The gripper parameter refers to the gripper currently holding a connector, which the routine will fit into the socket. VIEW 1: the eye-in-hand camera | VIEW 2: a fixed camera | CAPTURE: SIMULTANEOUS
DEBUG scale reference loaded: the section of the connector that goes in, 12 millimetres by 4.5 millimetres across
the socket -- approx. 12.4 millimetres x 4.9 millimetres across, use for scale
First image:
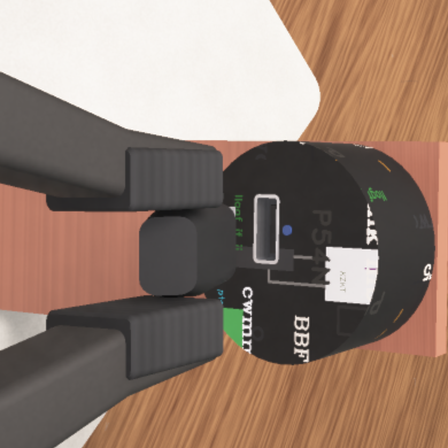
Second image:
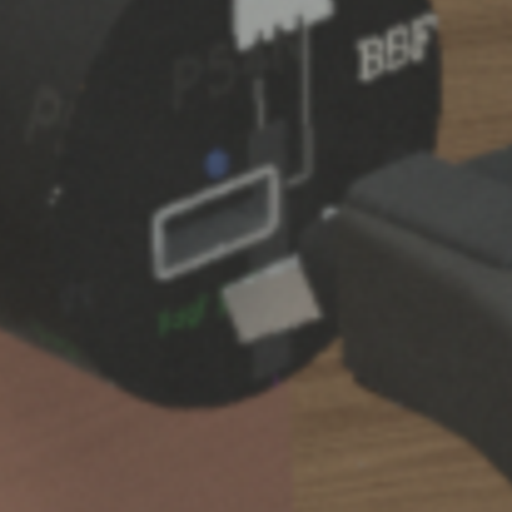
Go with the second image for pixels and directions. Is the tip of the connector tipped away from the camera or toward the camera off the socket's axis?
Away
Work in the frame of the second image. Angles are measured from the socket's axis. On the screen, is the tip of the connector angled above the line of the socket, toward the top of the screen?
No
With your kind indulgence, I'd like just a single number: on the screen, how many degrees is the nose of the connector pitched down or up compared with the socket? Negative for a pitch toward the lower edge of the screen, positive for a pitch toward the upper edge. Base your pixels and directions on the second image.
-24°
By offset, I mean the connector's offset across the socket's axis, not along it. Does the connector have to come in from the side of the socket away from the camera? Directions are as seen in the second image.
Yes
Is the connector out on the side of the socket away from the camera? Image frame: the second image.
Yes
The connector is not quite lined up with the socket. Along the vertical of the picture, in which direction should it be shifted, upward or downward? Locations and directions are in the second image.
Upward
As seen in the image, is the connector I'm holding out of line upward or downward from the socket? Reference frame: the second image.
downward
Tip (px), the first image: (223, 237)
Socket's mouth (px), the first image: (266, 229)
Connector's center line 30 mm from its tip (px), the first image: (177, 252)
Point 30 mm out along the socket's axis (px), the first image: (137, 240)
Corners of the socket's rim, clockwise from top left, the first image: (257, 197), (276, 198), (275, 261), (255, 259)
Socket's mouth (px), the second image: (216, 222)
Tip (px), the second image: (283, 291)
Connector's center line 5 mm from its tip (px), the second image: (319, 279)
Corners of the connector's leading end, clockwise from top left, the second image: (219, 291), (325, 241), (346, 291), (241, 342)
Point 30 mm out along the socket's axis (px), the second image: (477, 340)
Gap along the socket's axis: 6 mm
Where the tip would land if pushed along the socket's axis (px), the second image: (231, 267)
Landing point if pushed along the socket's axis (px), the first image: (247, 235)
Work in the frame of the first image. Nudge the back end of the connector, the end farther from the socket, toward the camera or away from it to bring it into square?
Away from it
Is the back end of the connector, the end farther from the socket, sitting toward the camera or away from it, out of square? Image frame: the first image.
Toward the camera
